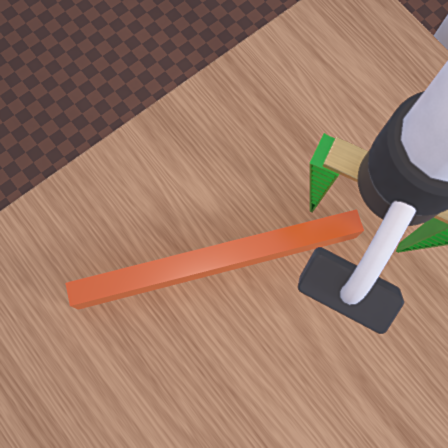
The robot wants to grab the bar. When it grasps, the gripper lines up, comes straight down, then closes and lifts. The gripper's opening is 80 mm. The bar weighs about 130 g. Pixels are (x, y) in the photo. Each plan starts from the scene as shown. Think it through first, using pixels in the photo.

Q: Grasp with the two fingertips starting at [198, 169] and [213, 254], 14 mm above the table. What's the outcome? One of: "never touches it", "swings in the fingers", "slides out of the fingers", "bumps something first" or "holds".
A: Way in: a finger hits the bar at [219, 249].
Answer: bumps something first

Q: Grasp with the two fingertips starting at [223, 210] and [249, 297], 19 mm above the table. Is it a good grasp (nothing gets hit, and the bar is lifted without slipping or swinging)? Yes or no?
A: Way in: clear.
The fingers overlap it by 10 mm from their tips.
Width at the pads: 19 mm
Once gripped, the pads press on it head-on.
Weight: about 130 g
Center of mass: [217, 259], 17 mm horizontally from the middle of where it's gripped
The pads can hold that.
Answer: Yes

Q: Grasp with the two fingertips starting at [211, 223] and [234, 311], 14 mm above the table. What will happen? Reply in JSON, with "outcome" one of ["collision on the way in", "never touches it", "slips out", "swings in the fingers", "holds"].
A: Way in: clear.
The fingers overlap it by 15 mm from their tips.
Width at the pads: 19 mm
Once gripped, the pads press on it head-on.
Weight: about 130 g
Center of mass: [217, 259], 3 mm horizontally from the middle of where it's gripped
The pads can hold that.
Answer: {"outcome": "holds"}

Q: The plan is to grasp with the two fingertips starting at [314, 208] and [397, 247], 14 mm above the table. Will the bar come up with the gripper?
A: Way in: clear.
The fingers overlap it by 15 mm from their tips.
They meet a corner or a slope.
That's too steep for friction to hold.
Answer: No.

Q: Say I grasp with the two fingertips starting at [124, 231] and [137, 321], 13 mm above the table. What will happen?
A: Way in: clear.
The fingers overlap it by 16 mm from their tips.
Width at the pads: 20 mm
Once gripped, the pads press on it head-on.
Weight: about 130 g
Center of mass: [217, 259], 76 mm horizontally from the middle of where it's gripped
The pads can hold that.
Answer: It's held firmly, and lifts cleanly.
